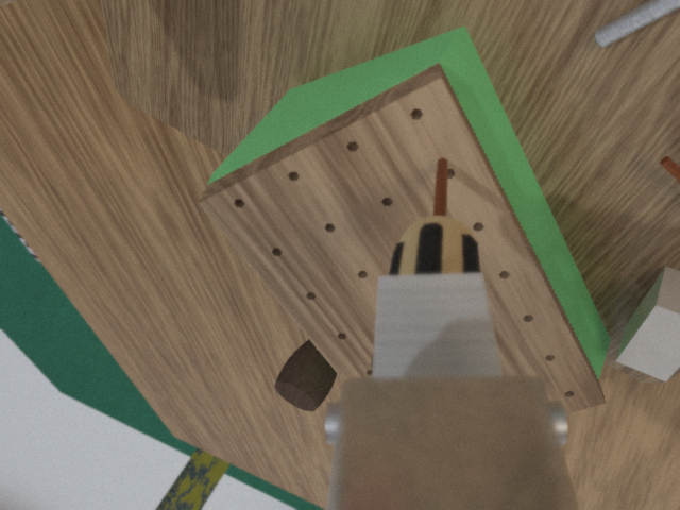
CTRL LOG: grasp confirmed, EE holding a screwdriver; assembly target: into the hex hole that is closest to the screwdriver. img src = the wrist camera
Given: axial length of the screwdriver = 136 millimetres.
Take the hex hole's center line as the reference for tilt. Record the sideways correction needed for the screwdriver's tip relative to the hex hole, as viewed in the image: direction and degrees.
Left, 3°
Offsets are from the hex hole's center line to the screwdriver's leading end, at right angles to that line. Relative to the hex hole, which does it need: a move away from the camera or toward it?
away
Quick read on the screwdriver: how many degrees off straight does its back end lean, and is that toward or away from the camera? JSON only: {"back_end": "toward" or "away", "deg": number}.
{"back_end": "toward", "deg": 10}
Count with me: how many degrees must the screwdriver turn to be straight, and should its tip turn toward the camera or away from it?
10 degrees, toward the camera.
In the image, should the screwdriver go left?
No
